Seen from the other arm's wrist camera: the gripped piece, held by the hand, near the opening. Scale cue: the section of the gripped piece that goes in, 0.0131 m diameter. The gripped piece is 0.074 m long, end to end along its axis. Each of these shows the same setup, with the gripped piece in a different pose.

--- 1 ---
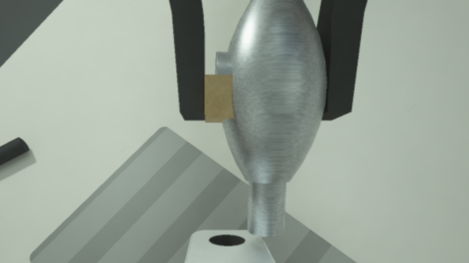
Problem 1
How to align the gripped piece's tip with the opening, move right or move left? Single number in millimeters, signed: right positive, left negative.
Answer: -13.9

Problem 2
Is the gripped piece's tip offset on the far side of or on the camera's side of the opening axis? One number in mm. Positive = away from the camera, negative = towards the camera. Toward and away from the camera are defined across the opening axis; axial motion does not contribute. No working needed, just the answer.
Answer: +2.1
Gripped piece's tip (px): (265, 231)
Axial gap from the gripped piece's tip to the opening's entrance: 3.1 mm

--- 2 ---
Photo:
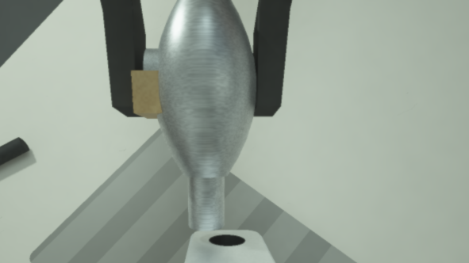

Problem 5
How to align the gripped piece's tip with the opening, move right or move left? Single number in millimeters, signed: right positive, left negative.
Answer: +7.6

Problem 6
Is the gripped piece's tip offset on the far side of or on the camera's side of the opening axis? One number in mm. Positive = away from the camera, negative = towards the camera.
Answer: +1.7
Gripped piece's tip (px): (206, 226)
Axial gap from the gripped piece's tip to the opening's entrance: 4.8 mm

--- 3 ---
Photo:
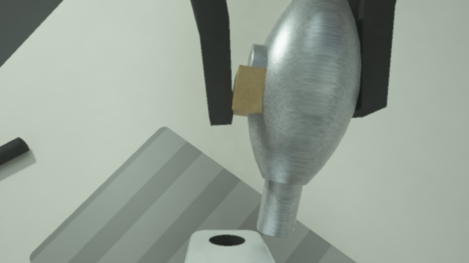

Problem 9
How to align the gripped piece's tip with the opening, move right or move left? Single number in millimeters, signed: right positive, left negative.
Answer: -17.0
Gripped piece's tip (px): (274, 231)
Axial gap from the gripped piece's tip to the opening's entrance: 3.3 mm

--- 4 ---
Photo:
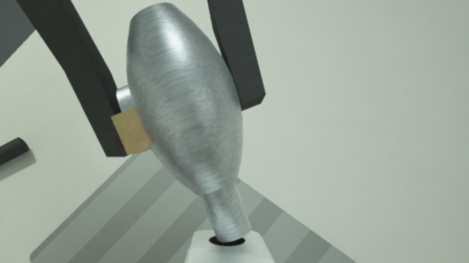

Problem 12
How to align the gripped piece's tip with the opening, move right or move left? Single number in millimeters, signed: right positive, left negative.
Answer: -2.7
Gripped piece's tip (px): (234, 234)
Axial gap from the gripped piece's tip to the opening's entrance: 2.3 mm

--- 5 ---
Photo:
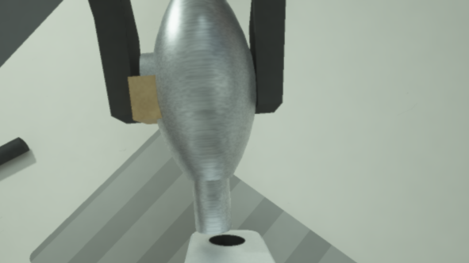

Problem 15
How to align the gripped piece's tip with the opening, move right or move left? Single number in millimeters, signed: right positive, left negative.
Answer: +4.8
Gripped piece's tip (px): (214, 229)
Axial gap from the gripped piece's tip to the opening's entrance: 4.2 mm

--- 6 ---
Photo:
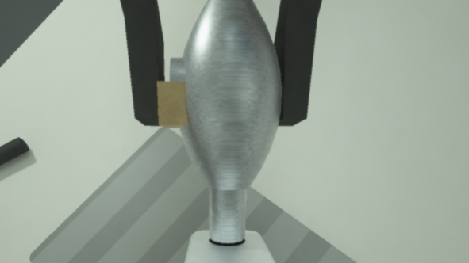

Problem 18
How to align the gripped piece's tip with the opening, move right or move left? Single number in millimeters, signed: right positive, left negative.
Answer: 0.0

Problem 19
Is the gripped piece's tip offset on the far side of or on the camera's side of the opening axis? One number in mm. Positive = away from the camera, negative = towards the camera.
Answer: 0.0
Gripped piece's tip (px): (227, 237)
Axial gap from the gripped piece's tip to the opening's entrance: 1.1 mm

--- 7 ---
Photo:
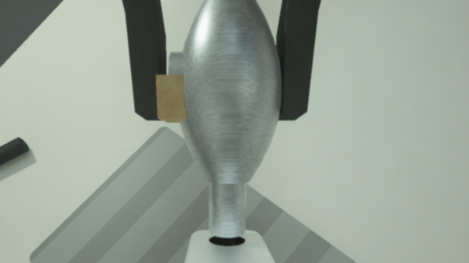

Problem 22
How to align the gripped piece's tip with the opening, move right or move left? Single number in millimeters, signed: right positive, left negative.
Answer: 0.0

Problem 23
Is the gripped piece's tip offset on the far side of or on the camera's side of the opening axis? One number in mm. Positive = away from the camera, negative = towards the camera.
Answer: 0.0
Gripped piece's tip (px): (227, 232)
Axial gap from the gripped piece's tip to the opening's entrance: 3.0 mm

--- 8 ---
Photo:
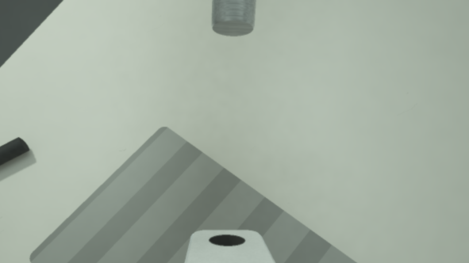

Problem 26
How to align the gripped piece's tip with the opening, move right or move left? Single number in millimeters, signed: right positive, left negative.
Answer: -1.0

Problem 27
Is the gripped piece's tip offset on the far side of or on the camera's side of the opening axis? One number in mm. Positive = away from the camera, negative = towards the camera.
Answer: -2.6
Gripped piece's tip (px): (232, 28)
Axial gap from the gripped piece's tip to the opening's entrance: 68.6 mm
